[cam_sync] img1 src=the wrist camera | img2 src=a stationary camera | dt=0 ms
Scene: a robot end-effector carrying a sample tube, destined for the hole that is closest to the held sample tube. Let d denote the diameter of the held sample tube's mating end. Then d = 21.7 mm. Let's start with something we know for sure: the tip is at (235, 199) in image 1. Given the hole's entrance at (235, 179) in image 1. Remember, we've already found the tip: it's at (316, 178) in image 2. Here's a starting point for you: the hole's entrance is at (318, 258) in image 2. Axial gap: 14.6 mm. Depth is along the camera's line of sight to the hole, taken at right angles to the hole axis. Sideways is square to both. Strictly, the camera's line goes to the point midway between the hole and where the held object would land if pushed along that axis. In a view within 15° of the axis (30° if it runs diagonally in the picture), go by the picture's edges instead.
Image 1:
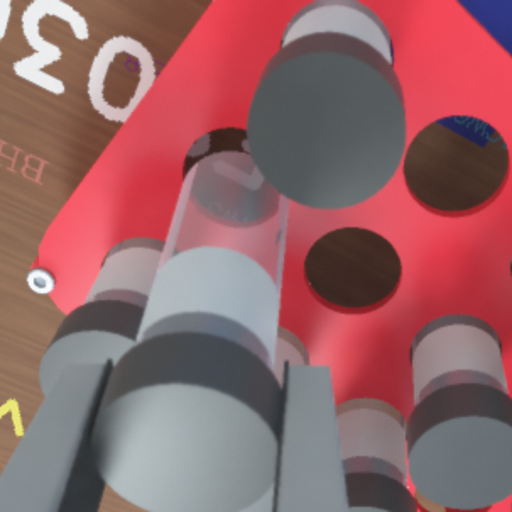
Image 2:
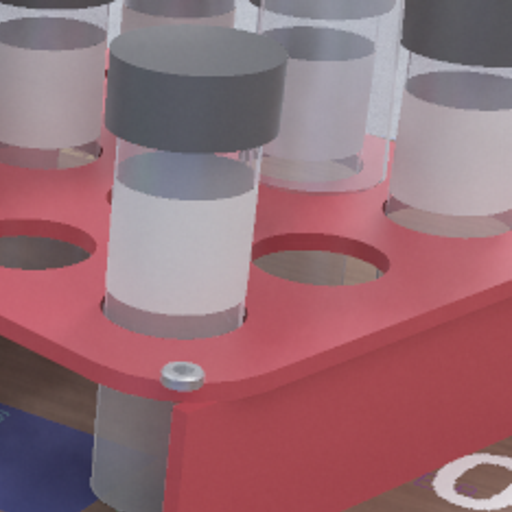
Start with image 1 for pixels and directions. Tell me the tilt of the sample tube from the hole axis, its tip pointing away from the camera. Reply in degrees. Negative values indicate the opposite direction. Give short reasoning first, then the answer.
Tip at (235, 199)
50 mm back along its center line: (207, 348)
If it were straight, that would be at (194, 333)
The difference has a component of 10.9 px farther from the camera
At about 5.16 px/mm, that's 10.9 / 5.16 = 2.1 mm
Its back end leans asin(2.1 / 50) = 2° that way, so its tip points closer to the camera
Answer: -2
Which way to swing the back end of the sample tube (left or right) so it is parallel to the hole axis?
left
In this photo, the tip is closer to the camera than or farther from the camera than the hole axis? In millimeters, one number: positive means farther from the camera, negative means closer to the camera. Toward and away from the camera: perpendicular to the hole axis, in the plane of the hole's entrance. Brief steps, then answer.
Image 1: tip at (235, 199), hole at (235, 179)
Image 2: tip at (316, 178), hole at (318, 258)
Let g be the gap along the axis, d the offset away from image 1's camera, and s the offset to the right in image 1
s ≈ 1.3 mm
In image 1 it looks 3.7 mm out along the axis: 0.42 g + 0.91 d - 0.01 s = 3.7
In image 2 it looks 12.8 mm out along the axis: 0.93 g + 0.36 d + 0.11 s = 12.8
Solving: g = 14.6 mm, d = -2.7 mm
Answer: -2.7
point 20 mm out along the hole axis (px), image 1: (222, 220)
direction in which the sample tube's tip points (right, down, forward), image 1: [-0.02, -0.65, 0.76]
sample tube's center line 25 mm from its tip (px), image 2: (330, 23)
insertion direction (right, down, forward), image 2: [0.00, 0.87, 0.50]
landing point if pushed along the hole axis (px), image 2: (305, 261)
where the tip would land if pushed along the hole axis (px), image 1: (244, 171)
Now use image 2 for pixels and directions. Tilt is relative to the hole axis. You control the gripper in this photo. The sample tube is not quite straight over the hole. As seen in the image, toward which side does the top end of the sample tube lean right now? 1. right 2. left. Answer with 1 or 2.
2
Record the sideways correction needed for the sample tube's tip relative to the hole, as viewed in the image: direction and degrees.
Left, 2°
